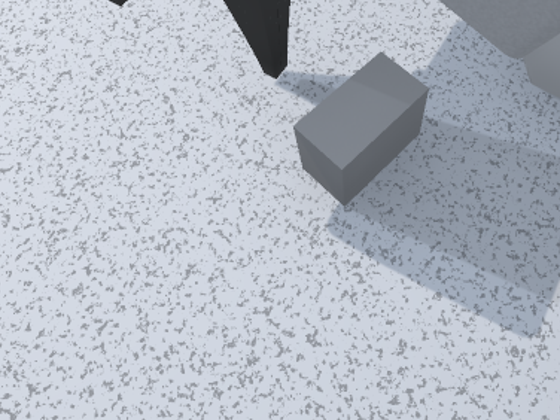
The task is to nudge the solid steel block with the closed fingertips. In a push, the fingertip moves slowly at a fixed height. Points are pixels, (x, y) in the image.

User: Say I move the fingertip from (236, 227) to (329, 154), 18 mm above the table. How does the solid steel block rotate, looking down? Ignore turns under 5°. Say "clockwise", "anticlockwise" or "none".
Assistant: none
